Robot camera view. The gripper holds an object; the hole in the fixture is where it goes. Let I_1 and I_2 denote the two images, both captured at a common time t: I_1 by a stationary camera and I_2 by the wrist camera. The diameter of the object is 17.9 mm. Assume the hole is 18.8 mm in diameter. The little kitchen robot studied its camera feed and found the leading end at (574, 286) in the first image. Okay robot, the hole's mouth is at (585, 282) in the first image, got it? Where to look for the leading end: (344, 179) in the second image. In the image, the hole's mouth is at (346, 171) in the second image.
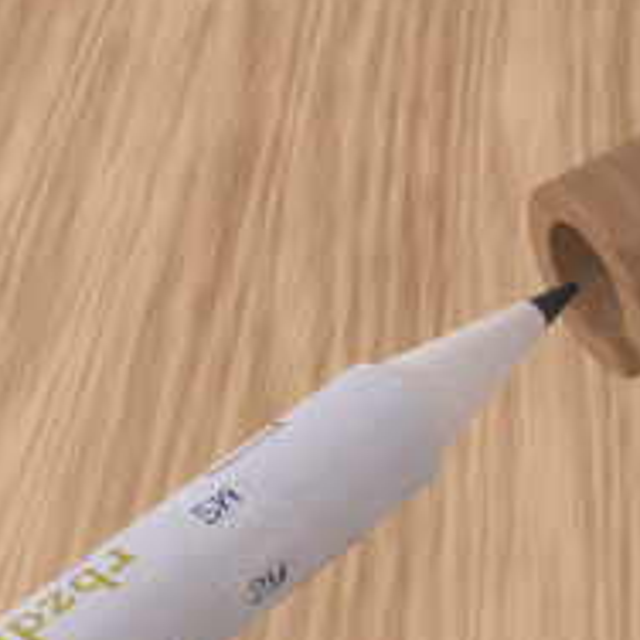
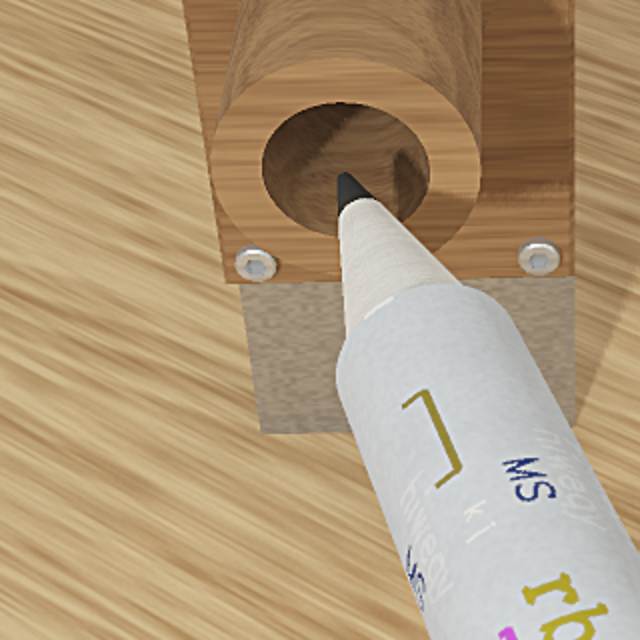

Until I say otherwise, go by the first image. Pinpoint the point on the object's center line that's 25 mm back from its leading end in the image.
(452, 377)
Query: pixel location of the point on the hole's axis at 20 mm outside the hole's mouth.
(464, 345)
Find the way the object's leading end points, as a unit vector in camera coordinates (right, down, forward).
[0.63, -0.42, 0.66]
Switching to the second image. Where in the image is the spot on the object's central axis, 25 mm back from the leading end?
(399, 299)
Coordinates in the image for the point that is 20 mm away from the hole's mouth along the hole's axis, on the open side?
(334, 287)
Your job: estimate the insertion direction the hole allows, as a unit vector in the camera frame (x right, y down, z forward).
[-0.01, -0.63, 0.78]
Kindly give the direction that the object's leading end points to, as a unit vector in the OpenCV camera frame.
[-0.29, -0.50, 0.81]
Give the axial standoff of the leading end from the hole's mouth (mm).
1.9
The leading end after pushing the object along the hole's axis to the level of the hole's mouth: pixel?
(345, 169)
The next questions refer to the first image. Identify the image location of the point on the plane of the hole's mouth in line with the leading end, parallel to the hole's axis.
(585, 280)
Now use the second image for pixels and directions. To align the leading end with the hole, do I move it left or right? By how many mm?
0.1 mm right
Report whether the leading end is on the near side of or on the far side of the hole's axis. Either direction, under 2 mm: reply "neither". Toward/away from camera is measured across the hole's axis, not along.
neither
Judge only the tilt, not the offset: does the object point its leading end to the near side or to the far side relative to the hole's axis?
Far side
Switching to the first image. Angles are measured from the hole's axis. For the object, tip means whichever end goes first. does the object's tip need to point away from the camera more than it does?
no
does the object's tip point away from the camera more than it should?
yes
